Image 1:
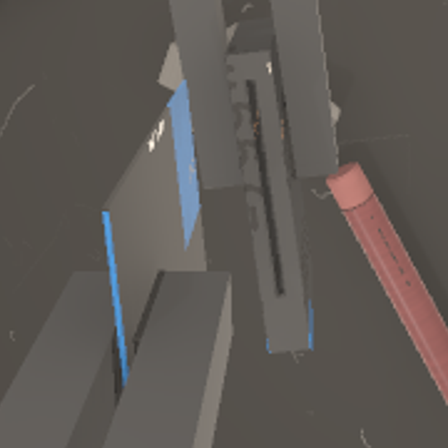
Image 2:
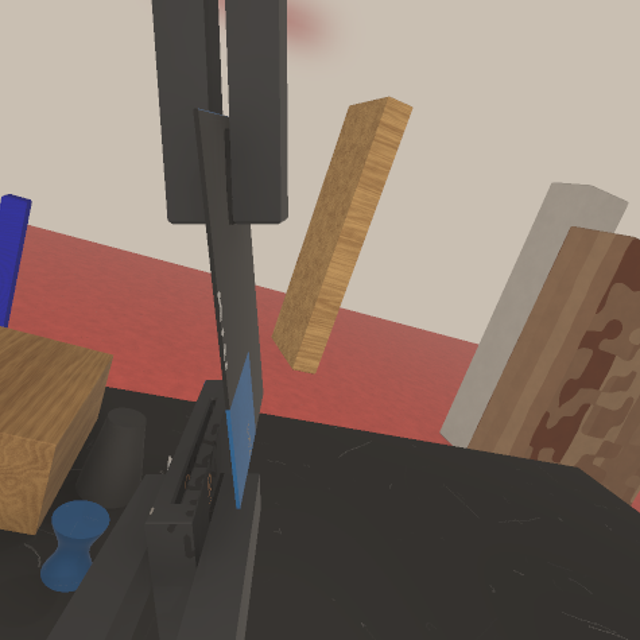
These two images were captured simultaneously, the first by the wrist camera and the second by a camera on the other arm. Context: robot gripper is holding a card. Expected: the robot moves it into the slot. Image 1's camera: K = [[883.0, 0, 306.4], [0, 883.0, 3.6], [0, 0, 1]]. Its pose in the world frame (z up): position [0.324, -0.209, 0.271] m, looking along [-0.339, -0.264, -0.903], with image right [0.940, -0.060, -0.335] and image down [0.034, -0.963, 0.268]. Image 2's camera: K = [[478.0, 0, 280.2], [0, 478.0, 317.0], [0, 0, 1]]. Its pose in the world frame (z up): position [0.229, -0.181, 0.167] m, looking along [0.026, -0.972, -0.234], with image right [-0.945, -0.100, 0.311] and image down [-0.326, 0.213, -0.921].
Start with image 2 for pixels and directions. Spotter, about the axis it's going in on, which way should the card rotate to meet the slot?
Counterclockwise
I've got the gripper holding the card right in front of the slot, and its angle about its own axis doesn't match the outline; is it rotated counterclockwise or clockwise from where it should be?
It's rotated 2° clockwise from where it should be.
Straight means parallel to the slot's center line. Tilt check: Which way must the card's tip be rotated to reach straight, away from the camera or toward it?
The tip must be rotated 3° toward the camera.
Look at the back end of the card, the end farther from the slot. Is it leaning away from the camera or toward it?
Toward it
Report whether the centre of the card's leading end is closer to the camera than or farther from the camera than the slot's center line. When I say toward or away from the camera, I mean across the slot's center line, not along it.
Closer
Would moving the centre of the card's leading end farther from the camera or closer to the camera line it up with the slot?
Farther
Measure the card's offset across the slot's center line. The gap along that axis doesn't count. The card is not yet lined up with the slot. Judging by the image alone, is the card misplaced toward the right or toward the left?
Toward the right
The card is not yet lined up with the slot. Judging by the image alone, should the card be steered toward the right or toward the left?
Toward the left
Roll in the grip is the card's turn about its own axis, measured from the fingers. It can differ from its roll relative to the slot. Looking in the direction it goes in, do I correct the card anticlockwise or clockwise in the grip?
clockwise
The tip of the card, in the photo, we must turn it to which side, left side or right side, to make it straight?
left
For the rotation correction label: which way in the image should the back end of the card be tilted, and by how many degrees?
Right, 2°
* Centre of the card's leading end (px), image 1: (196, 189)
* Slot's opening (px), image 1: (265, 191)
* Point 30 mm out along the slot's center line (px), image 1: (256, 247)
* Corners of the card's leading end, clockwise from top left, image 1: (183, 86), (187, 85), (209, 290), (205, 291)
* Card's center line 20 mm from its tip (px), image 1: (185, 220)
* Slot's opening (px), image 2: (198, 440)
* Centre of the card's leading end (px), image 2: (252, 440)
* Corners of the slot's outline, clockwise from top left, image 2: (211, 399), (215, 399), (180, 500), (174, 500)
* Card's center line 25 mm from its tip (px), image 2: (245, 361)
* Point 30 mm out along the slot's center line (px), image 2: (190, 345)
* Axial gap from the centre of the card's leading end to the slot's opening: 1.7 mm
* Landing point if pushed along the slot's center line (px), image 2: (252, 445)
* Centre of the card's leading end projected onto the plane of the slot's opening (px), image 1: (197, 187)
